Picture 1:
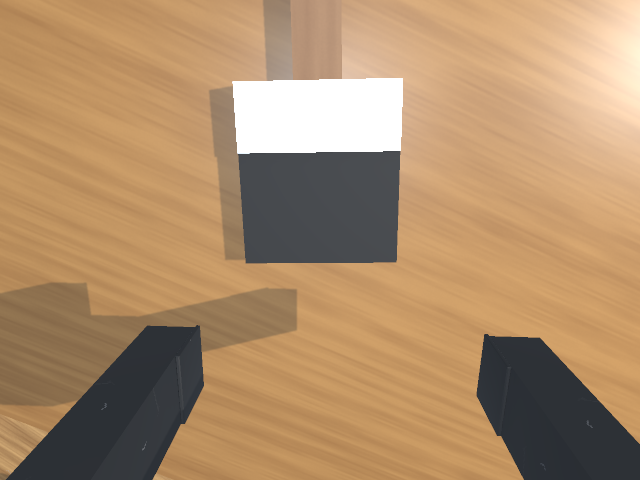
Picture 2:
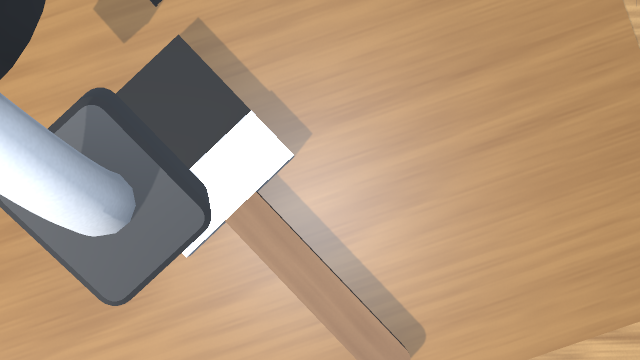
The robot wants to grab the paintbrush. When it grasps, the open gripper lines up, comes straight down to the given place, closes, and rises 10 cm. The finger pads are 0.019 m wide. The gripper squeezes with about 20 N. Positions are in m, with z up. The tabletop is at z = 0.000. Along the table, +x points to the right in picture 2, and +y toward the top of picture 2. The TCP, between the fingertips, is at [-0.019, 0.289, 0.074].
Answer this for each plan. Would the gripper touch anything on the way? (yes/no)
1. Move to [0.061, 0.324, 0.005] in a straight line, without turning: yes
